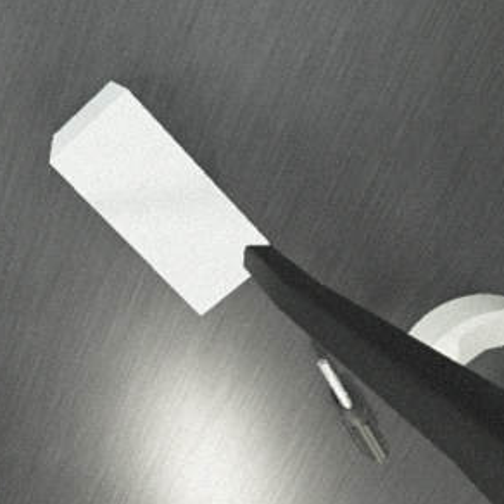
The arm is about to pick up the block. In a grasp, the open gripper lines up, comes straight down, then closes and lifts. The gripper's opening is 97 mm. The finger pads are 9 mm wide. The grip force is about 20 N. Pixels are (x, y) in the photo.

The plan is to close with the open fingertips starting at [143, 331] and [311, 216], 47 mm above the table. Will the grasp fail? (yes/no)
yes
